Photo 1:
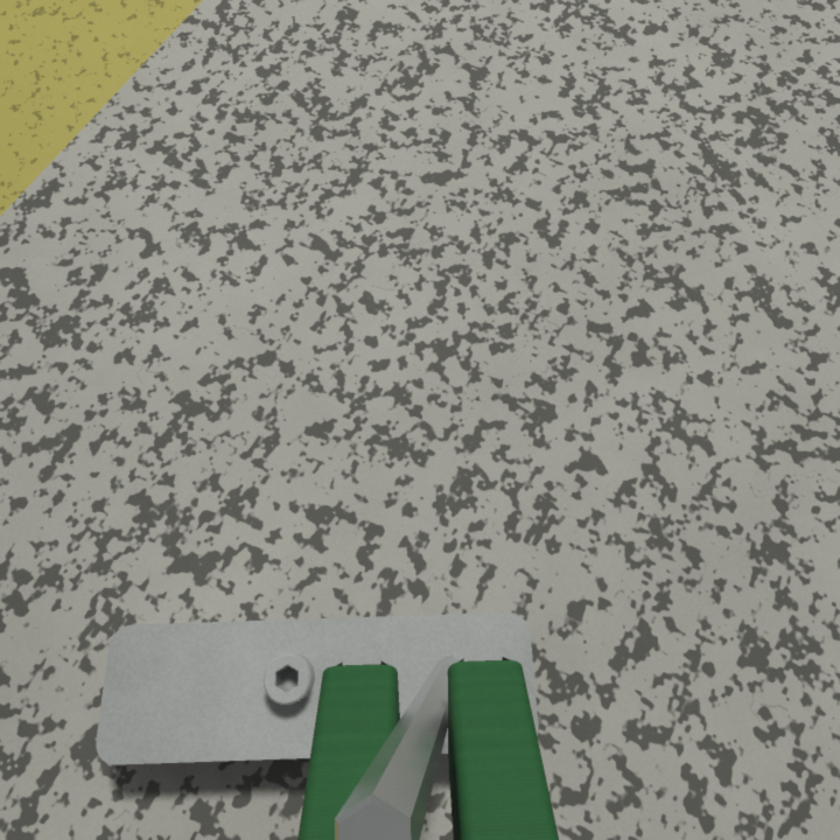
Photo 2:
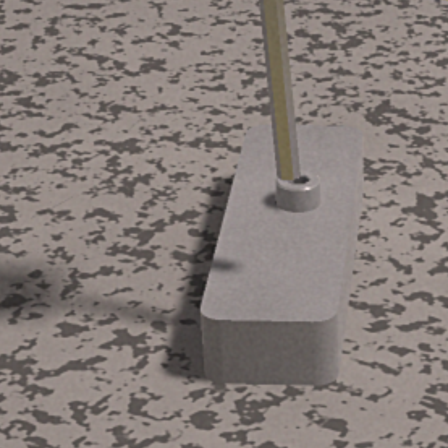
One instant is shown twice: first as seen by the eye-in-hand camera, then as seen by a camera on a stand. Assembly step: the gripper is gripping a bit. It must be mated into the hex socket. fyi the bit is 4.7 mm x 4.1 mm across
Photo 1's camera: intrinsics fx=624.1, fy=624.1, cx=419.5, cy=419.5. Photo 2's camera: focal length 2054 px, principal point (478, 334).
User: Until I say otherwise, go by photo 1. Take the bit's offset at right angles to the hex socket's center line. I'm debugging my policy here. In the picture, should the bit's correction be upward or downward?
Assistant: Downward
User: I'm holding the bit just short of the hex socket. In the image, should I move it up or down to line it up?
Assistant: down
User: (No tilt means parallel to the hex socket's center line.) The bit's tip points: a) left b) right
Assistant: b
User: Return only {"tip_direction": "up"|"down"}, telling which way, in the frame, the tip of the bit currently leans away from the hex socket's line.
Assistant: {"tip_direction": "up"}
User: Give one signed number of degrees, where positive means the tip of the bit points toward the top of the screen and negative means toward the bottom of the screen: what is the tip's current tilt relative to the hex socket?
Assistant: 4
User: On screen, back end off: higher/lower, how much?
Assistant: Lower, 4°
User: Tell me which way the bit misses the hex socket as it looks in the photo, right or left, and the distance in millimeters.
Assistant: Right, 33 millimeters
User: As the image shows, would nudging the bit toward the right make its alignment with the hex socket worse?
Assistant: Yes
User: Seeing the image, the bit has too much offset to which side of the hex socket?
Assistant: The right
